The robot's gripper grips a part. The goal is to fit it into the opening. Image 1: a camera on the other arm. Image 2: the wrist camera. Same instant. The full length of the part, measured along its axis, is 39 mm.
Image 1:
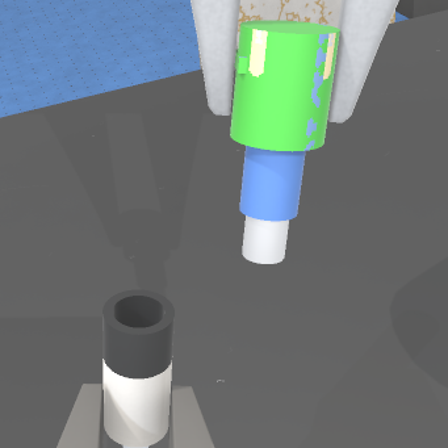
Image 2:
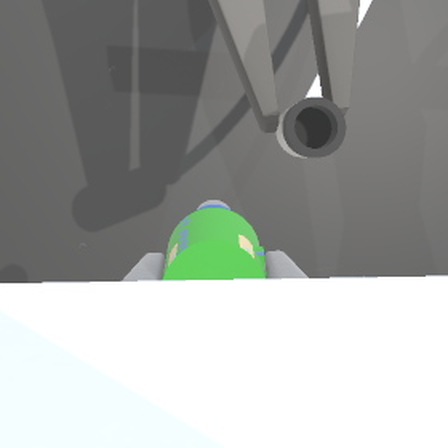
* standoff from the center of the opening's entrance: 1.1 mm
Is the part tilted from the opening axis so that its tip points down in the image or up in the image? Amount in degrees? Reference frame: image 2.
11.5° up
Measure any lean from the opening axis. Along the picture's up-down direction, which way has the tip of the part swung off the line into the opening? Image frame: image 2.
Upward
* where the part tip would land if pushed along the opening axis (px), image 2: (213, 218)
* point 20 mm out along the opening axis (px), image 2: (330, 123)
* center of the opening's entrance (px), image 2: (316, 126)
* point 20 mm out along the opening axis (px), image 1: (141, 205)
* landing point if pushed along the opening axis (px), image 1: (262, 261)
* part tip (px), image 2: (213, 218)
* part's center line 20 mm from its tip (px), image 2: (213, 252)
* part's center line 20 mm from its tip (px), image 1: (275, 145)
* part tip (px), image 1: (263, 256)
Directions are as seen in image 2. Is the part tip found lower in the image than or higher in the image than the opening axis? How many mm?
17.2 mm lower
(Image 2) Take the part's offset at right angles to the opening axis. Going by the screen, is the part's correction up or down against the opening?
The correction is up on the screen.
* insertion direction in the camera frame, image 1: [-0.01, 0.81, 0.58]
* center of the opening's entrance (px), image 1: (138, 311)
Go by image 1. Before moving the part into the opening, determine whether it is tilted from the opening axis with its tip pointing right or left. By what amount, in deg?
0.3° left
